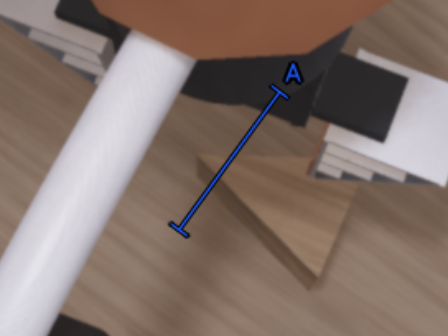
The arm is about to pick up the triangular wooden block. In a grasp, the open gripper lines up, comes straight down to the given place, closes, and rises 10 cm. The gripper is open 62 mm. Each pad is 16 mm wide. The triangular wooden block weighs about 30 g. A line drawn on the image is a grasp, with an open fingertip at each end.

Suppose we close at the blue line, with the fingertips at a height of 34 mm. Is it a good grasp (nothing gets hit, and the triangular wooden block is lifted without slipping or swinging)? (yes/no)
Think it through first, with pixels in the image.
Open fingertips: [179, 229] and [279, 92]
Way in: clear.
The fingers overlap it by 4 mm from their tips.
Width at the pads: 14 mm
Once gripped, the pads press on it about 20° from head-on.
Weight: about 30 g
Center of mass: [290, 207], 26 mm horizontally from the middle of where it's gripped
The pads can hold that.
Answer: yes
